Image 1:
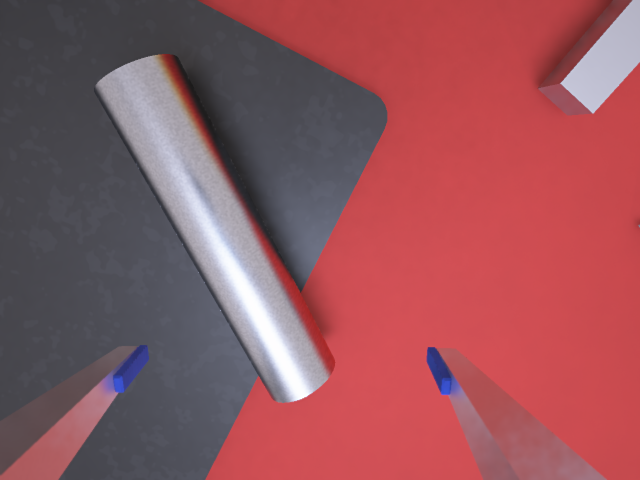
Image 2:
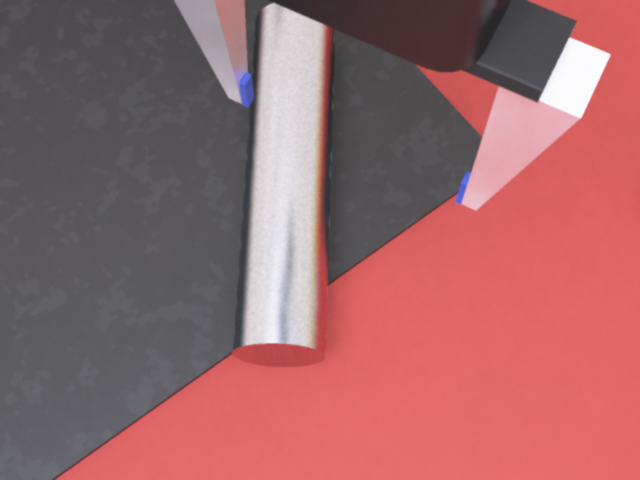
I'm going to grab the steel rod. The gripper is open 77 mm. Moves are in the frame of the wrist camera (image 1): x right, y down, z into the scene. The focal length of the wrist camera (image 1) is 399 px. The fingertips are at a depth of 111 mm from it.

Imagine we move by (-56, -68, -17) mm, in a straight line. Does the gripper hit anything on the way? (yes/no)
no

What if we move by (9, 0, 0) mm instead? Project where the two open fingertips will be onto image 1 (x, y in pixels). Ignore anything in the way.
(181, 351) and (459, 353)

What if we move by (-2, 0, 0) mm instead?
(143, 351) and (420, 353)

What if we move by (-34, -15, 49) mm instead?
(117, 280) and (309, 281)

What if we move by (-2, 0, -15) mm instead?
(113, 369) and (433, 371)

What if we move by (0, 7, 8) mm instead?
(160, 367) and (419, 369)

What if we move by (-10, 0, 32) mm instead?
(158, 326) and (373, 327)

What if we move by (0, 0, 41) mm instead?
(194, 321) and (397, 323)
